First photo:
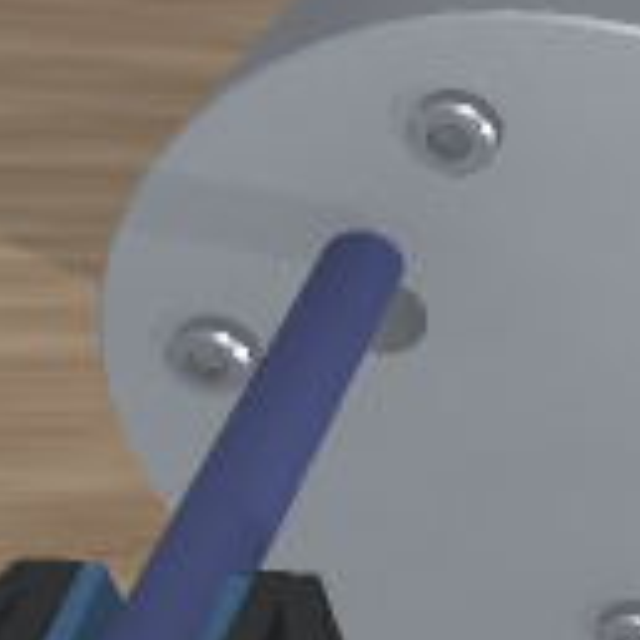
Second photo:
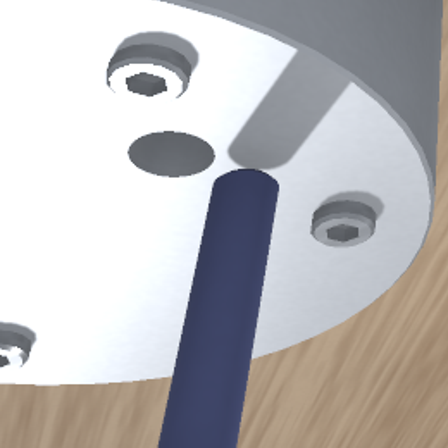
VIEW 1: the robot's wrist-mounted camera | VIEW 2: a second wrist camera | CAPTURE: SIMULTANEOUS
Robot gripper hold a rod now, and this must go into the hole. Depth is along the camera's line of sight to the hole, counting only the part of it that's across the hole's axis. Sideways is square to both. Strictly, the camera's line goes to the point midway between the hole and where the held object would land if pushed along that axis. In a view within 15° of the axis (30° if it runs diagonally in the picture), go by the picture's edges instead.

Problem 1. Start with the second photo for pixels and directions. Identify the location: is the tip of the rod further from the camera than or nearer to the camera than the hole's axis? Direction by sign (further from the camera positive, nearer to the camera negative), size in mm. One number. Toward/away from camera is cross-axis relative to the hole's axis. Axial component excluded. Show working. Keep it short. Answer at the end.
The second photo: tip at (247, 181), hole at (171, 154)
The first photo: tip at (365, 257), hole at (378, 316)
Let g be the gap along the axis, d the offset away from the second photo's camera, and s the offset to the right in the second photo
s ≈ 5.9 mm
In the second photo it looks 1.5 mm out along the axis: 0.81 g + 0.58 d - 0.02 s = 1.5
In the first photo it looks -2.8 mm out along the axis: 0.71 g - 0.37 d - 0.6 s = -2.8
Solving: g = 1.4 mm, d = 0.8 mm
Answer: 0.8
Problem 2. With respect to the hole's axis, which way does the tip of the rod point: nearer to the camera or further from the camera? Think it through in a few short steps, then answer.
Tip at (247, 181)
20 mm back along its center line: (201, 424)
If it were straight, that would be at (204, 419)
The difference has a component of 6.2 px further from the camera
At about 6.69 px/mm, that's 6.2 / 6.69 = 0.9 mm
Its back end leans asin(0.9 / 20) = 3° that way, so its tip points nearer to the camera
Answer: nearer
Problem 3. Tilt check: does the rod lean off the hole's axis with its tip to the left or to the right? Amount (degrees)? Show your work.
Tip at (247, 181)
20 mm back along its center line: (201, 424)
If it were straight, that would be at (204, 419)
The difference has a component of 1.0 px to the left
At about 15.84 px/mm, that's 1.0 / 15.84 = 0.1 mm
Its back end leans asin(0.1 / 20) = 0° that way
Answer: 0°
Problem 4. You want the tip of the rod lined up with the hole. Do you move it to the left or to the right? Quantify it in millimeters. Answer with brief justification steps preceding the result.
Tip at (247, 181), hole at (171, 154)
Gap along the axis ≈ 1.5 mm
Pushed straight in, it lands at (250, 166)
Its miss has a component of 79.5 px to the right
Scale that way ≈ 13.58 px/mm
Offset = 79.5 / 13.58 = 5.9 mm
Answer: left, 5.9 mm
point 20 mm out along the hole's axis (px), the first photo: (231, 578)
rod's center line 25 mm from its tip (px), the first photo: (184, 603)
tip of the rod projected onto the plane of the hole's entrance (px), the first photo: (375, 242)
